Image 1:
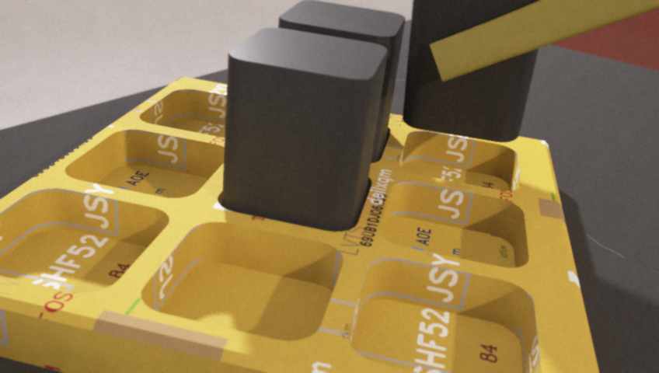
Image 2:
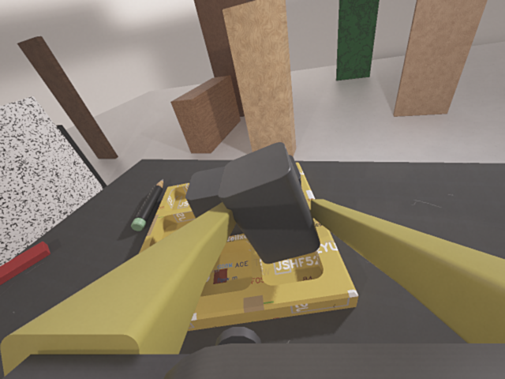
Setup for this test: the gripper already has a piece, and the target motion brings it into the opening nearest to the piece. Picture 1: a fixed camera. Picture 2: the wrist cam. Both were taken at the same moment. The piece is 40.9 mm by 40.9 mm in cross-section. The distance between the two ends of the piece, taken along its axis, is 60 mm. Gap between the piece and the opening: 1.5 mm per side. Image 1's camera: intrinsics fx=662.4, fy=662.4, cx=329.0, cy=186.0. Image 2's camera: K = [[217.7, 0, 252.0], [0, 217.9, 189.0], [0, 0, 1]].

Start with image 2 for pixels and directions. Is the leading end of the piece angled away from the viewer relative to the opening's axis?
no
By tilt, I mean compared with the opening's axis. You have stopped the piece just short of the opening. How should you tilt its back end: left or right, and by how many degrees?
Right, 14°
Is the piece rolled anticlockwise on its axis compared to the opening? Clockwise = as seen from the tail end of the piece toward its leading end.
no
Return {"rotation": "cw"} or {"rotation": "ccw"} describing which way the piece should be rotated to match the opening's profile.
{"rotation": "ccw"}
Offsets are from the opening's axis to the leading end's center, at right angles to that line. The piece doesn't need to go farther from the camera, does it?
No, it doesn't.
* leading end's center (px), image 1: (464, 105)
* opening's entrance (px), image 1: (460, 158)
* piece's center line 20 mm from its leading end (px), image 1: (472, 56)
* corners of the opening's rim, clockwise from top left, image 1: (409, 127), (516, 147), (522, 194), (396, 170)
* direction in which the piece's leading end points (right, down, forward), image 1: [0.00, 0.77, 0.63]
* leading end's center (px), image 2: (287, 234)
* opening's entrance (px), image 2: (288, 255)
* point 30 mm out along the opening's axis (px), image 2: (284, 228)
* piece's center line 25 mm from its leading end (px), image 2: (274, 210)
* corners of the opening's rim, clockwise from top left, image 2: (257, 237), (309, 228), (326, 277), (262, 287)
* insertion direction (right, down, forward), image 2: [0.19, 0.78, 0.60]
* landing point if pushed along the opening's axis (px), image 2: (289, 252)
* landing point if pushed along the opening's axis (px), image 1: (454, 155)
